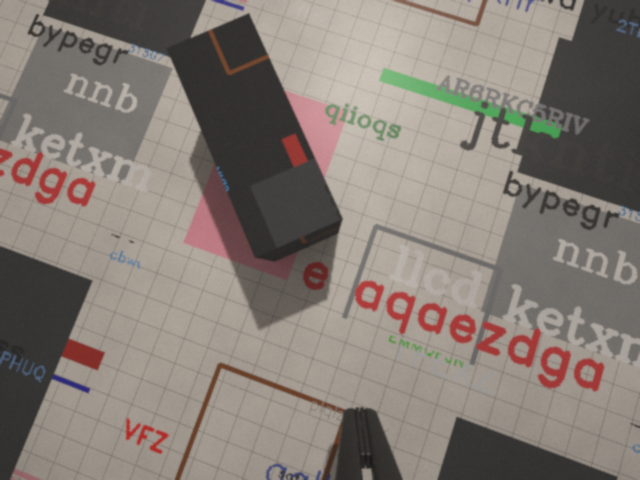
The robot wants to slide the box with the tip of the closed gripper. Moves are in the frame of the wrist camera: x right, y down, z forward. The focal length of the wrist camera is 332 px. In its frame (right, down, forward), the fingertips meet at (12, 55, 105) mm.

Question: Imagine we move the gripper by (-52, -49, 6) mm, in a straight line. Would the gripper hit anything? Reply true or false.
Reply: false
